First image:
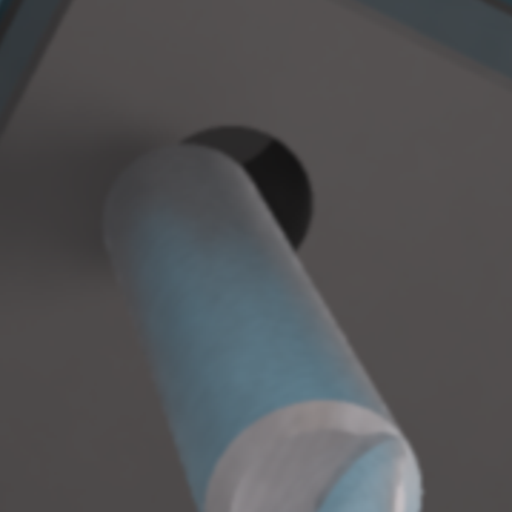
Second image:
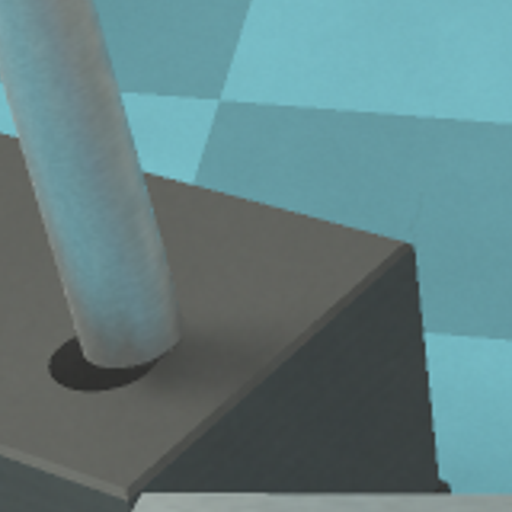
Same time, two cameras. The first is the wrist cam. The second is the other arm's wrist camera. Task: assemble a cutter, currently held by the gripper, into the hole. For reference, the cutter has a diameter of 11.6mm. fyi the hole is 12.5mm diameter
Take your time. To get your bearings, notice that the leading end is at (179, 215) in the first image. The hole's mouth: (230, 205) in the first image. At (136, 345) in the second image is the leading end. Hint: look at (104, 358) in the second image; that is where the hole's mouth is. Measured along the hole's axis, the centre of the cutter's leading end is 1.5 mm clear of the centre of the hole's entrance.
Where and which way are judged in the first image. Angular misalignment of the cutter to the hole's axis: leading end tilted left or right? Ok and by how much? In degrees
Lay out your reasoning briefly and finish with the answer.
Leading end at (179, 215)
50 mm back along its center line: (302, 477)
If it were straight, that would be at (204, 499)
The difference has a component of 99.7 px right
At about 18.78 px/mm, that's 99.7 / 18.78 = 5.3 mm
Its rear end leans asin(5.3 / 50) = 6° that way, so its leading end points left
Answer: left, 6°
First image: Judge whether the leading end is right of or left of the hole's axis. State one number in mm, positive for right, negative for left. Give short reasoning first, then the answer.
Leading end at (179, 215), hole at (230, 205)
Gap along the axis ≈ 1.5 mm
Pushed straight in, it lands at (179, 209)
Its miss has a component of 50.9 px left
Scale that way ≈ 13.54 px/mm
Offset = 50.9 / 13.54 = 3.8 mm
Answer: -3.8
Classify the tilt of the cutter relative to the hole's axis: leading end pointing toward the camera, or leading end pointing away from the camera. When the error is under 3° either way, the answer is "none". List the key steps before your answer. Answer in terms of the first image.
If it were straight, the cutter would be seen about 18° from end-on
It's seen about 18° from end-on
Its rear end leans 18 - 18 = 0°
Answer: none
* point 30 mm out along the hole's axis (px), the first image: (252, 349)
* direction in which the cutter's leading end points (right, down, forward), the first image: [-0.30, -0.25, 0.92]
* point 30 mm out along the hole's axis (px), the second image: (65, 121)
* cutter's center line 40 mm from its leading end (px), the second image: (44, 29)
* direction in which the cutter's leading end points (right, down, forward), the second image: [0.20, 0.90, 0.39]
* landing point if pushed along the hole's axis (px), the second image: (138, 356)
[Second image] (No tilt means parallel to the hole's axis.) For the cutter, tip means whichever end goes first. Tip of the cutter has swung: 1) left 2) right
2
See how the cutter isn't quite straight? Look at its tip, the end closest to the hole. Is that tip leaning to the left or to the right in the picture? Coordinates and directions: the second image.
Right
